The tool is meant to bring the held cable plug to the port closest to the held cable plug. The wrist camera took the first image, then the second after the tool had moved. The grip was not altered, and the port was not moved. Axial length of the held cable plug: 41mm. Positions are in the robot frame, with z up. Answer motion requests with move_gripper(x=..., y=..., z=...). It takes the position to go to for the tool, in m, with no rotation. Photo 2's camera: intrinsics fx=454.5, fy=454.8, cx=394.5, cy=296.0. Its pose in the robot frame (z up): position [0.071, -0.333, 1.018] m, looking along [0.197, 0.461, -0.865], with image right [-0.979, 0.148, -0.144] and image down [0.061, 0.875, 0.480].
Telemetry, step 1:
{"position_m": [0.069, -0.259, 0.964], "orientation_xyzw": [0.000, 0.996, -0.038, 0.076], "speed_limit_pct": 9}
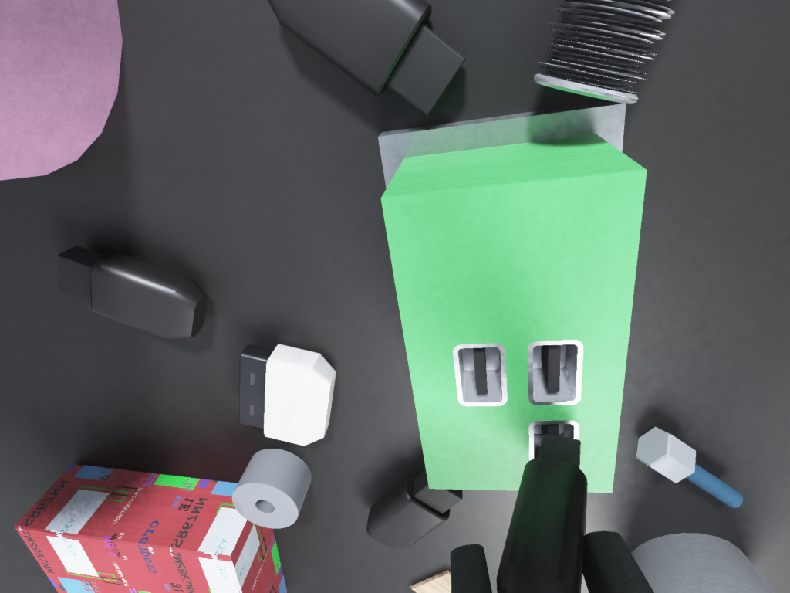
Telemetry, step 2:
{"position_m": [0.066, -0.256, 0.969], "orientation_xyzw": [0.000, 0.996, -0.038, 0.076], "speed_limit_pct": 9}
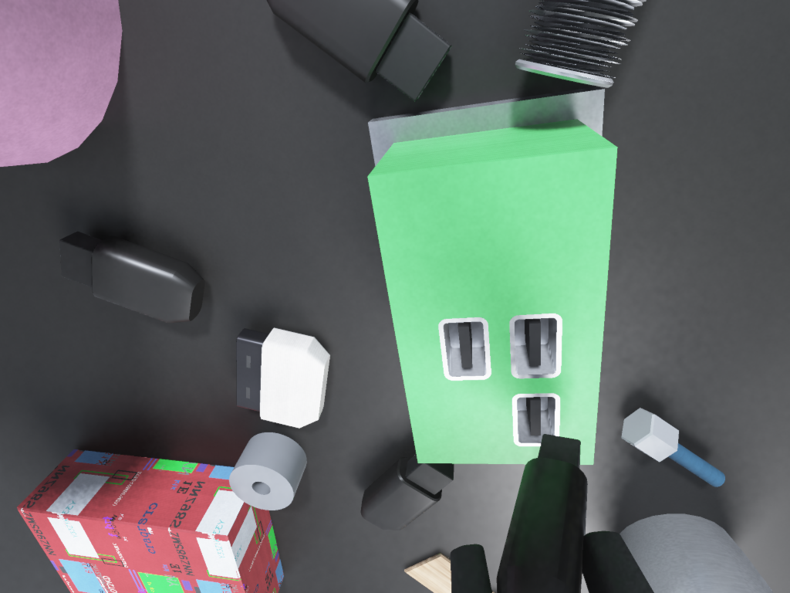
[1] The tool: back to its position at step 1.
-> move_gripper(x=0.069, y=-0.259, z=0.964)
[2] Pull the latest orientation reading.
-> [0.000, 0.996, -0.038, 0.076]
